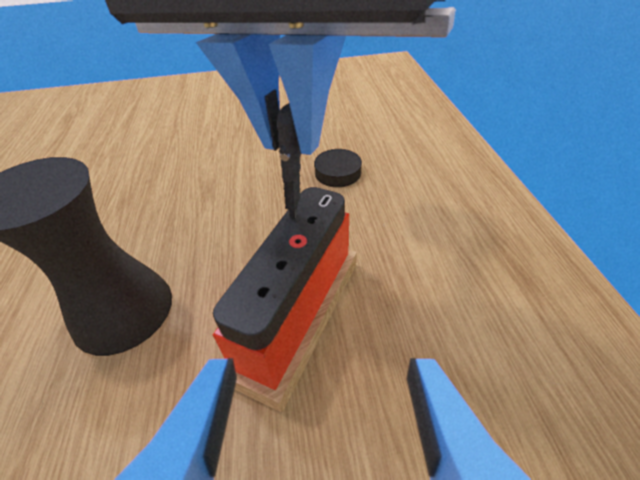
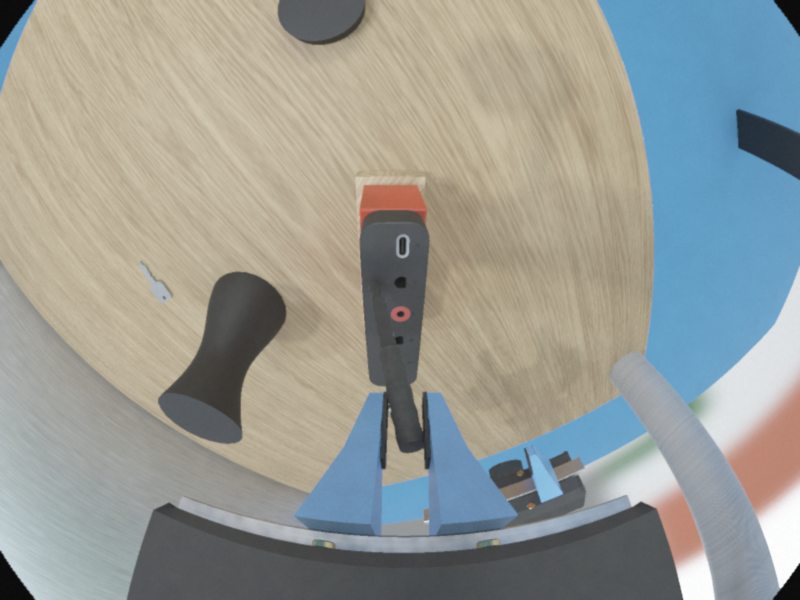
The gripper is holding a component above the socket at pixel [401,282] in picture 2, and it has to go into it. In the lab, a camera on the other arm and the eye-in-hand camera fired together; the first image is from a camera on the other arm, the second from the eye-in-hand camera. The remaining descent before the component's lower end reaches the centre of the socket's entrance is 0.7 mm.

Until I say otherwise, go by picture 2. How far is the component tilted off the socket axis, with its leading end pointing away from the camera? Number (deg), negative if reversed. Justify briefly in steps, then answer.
If it were straight, the component would be seen about 35° from end-on
It's seen about 44° from end-on
Its back end leans 44 - 35 = 9° further from the camera, so its leading end points nearer to the camera
=> -9

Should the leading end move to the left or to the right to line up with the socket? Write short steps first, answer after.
Leading end at x=375, y=286, socket at x=401, y=282
Gap along the axis ≈ 0.7 mm
Pushed straight in, it lands at x=375, y=285
Its miss has a component of 26.0 px to the left
Scale that way ≈ 2.2 px/mm
Offset = 26.0 / 2.2 = 11.8 mm
=> Right

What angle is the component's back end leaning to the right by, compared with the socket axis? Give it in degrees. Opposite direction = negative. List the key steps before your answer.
Leading end at x=375, y=286
50 mm back along its center line: x=397, y=384
If it were straight, that would be at x=375, y=374
The difference has a component of 20.4 px to the right
At about 2.97 px/mm, that's 20.4 / 2.97 = 6.9 mm
Its back end leans asin(6.9 / 50) = 8° that way, so its leading end points to the left
=> 8

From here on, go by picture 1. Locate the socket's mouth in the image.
x=312, y=219

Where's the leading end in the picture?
x=293, y=215

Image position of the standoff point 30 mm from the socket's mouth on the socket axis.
x=309, y=178

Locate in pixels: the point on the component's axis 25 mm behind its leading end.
x=292, y=187

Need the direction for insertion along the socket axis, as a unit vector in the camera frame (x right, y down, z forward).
[0.04, 0.69, 0.73]

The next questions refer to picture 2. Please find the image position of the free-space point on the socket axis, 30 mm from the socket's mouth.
x=406, y=328

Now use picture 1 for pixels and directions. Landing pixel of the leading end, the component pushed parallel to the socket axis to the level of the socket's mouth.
x=293, y=216

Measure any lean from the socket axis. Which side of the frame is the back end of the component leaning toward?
Right

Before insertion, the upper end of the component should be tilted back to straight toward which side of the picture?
Left
